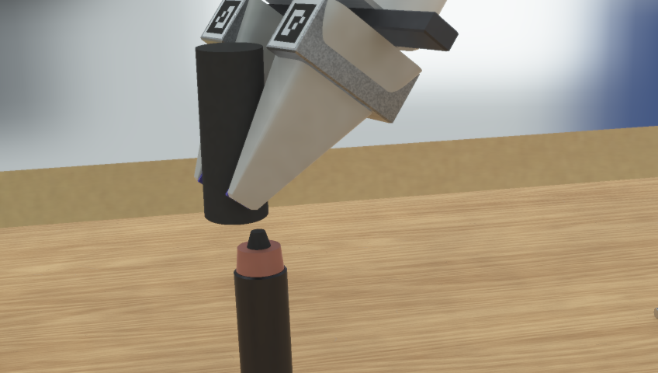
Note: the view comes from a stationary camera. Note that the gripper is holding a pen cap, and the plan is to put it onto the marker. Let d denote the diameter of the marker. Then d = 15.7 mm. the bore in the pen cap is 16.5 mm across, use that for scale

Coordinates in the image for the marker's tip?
(257, 231)
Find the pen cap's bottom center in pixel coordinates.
(236, 214)
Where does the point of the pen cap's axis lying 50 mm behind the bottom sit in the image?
(229, 48)
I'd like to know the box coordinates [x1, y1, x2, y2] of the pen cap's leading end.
[204, 204, 268, 225]
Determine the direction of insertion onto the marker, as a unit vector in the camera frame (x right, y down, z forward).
[0.04, 0.97, 0.25]
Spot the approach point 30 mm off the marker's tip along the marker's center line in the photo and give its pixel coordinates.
(252, 140)
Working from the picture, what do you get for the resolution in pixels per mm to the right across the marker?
3.1
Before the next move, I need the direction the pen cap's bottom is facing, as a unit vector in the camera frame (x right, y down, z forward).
[0.01, 0.96, 0.30]
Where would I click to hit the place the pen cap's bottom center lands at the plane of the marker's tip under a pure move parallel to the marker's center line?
(238, 248)
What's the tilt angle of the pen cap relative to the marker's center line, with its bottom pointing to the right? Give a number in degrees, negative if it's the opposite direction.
-1.3
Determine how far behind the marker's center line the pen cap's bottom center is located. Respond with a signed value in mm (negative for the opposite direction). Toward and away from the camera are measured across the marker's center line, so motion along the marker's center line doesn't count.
-16.9
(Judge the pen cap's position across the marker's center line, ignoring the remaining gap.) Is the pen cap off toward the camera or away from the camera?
toward the camera
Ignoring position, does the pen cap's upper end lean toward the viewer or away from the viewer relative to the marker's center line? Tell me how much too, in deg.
toward, 3.0°
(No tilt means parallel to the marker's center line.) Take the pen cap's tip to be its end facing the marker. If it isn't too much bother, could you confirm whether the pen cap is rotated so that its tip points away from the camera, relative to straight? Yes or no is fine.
Yes
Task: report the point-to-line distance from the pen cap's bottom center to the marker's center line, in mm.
18.0 mm
